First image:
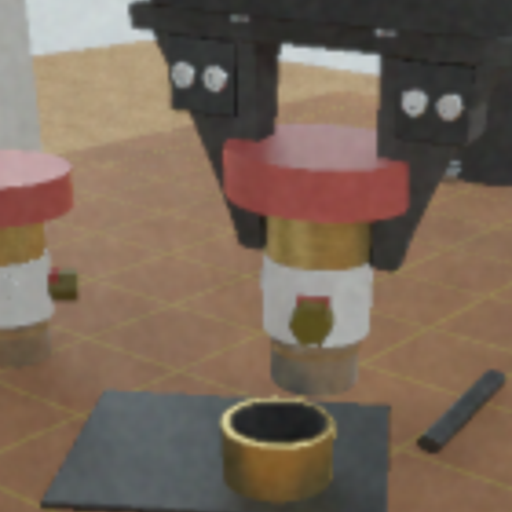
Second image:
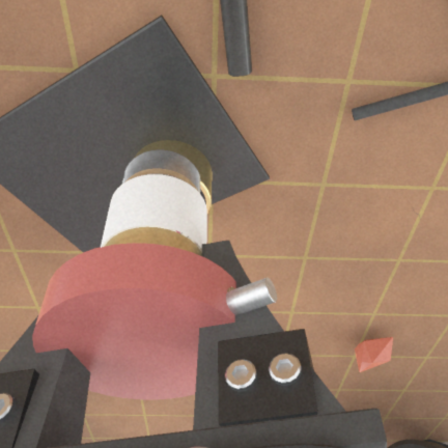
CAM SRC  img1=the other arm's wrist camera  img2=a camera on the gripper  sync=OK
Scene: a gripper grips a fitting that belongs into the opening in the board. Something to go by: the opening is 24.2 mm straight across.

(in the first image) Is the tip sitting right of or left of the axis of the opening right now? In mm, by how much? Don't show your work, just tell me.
9.3 mm right
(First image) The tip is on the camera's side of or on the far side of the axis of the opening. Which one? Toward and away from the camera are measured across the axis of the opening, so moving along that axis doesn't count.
far side
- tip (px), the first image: [313, 378]
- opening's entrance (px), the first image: [277, 421]
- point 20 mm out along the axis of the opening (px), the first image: [278, 349]
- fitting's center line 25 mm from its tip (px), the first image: [317, 289]
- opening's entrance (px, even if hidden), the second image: [168, 202]
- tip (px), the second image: [163, 179]
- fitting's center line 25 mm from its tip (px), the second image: [156, 237]
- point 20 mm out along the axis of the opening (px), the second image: [163, 245]
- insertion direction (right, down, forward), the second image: [-0.01, -0.72, 0.69]
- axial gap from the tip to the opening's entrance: 6.5 mm
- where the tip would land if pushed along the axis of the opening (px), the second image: [164, 166]
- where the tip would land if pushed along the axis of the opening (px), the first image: [313, 400]
